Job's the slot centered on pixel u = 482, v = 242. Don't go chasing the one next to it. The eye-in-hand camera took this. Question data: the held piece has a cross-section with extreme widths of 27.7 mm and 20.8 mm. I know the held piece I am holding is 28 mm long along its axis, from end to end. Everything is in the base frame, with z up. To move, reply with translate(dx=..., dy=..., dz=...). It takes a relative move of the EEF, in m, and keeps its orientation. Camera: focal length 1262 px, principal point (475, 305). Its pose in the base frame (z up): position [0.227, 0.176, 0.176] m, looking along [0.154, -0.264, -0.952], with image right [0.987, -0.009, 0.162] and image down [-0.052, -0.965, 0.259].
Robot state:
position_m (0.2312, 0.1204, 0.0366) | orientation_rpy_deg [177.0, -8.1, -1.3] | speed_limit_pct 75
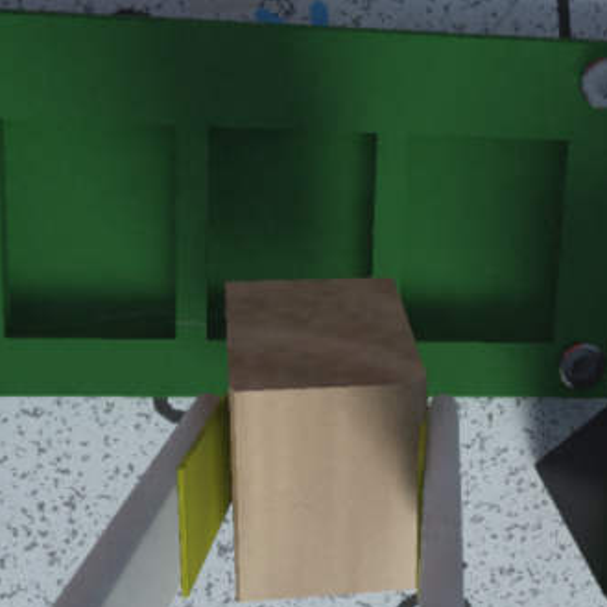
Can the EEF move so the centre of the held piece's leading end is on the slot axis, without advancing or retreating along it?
translate(dx=0.0251, dy=0.0137, dz=0.0000)

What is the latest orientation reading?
[177.0, -8.1, -1.3]
